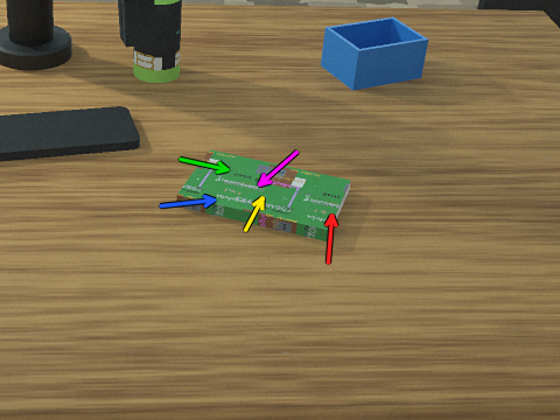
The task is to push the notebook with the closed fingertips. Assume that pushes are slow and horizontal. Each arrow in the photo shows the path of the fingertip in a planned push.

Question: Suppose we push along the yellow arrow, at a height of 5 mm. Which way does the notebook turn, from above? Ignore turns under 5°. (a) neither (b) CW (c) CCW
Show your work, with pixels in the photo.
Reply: The push goes from (245, 230) to (262, 198).
In the photo, it goes mostly up.
The center of mass is at (264, 193).
The push's line passes through the center of mass.
Pushing up, through the center of mass, slides it with almost no turn.
Answer: a
